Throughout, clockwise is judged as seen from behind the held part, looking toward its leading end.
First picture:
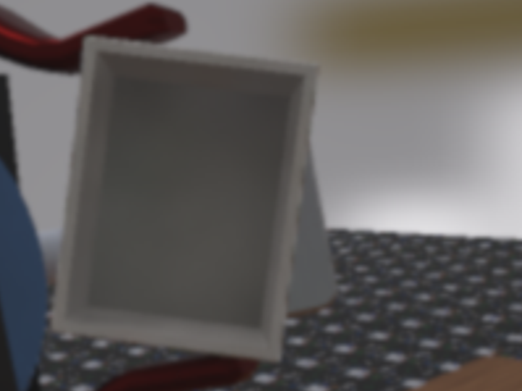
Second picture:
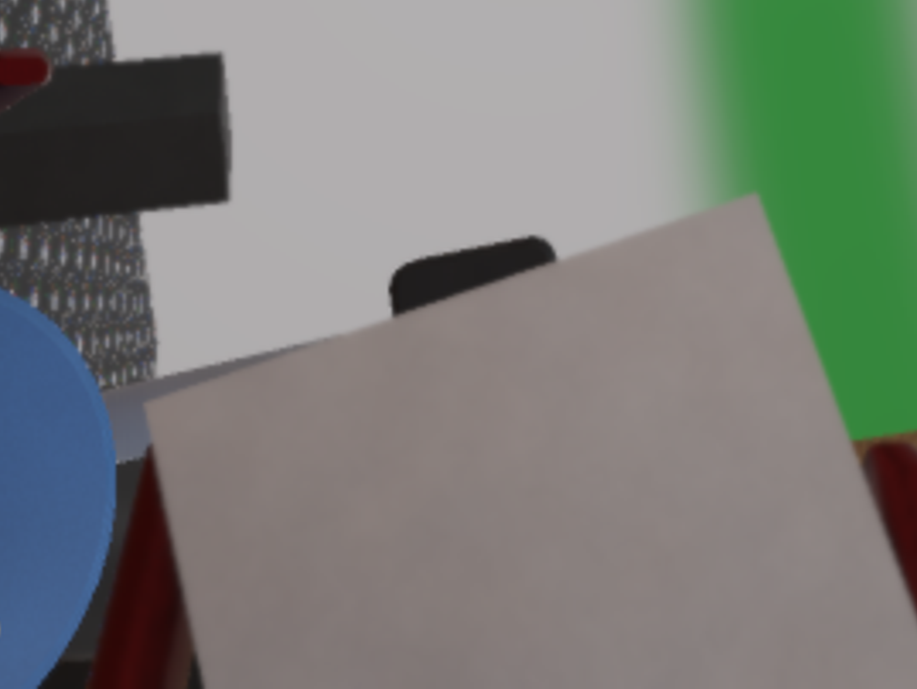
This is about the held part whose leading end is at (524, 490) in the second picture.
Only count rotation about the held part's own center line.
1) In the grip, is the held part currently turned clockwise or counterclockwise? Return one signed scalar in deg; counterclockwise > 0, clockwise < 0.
19
